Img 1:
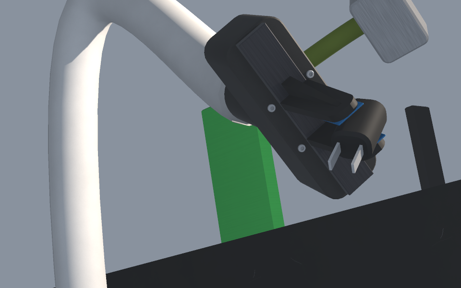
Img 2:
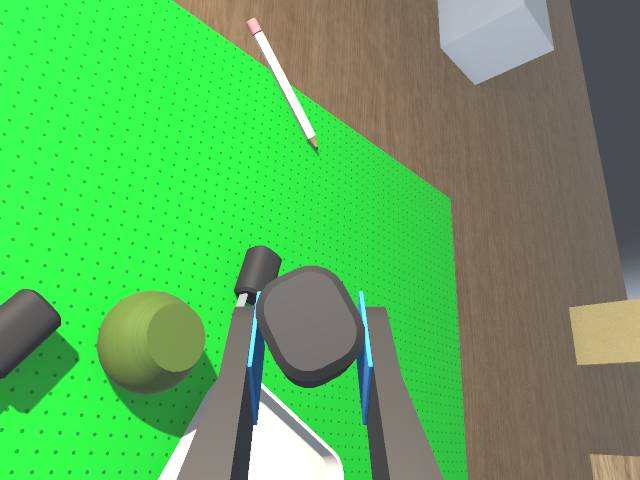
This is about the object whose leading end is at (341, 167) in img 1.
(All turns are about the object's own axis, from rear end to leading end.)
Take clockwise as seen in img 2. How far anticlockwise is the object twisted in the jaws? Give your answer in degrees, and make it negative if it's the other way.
27
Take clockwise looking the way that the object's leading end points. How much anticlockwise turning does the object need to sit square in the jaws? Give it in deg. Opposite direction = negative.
-27
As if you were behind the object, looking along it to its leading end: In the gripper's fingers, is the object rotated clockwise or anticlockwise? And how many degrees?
27 degrees anticlockwise
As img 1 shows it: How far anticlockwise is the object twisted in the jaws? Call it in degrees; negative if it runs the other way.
-27
